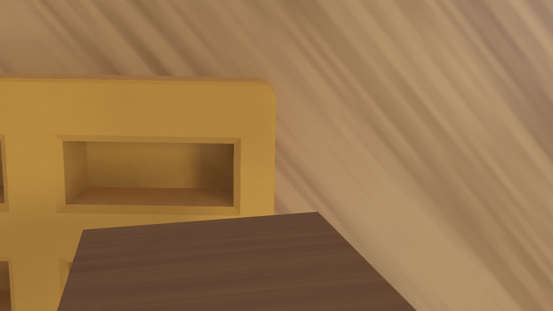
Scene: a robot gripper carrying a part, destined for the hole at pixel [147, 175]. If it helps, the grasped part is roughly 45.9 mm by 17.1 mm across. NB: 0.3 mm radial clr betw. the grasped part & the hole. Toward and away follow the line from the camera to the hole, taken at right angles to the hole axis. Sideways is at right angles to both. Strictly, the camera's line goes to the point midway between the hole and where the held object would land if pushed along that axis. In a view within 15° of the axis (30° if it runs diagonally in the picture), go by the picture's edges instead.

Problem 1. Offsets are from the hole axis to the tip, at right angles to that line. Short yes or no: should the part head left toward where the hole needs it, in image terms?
Yes
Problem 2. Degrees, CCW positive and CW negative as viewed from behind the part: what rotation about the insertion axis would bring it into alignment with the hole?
-2°
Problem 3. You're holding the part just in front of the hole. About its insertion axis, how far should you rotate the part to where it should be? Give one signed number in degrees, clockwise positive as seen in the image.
+2°
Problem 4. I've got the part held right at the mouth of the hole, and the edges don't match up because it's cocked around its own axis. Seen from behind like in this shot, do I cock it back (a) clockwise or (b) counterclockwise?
a
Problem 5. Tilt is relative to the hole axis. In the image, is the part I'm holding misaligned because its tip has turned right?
No
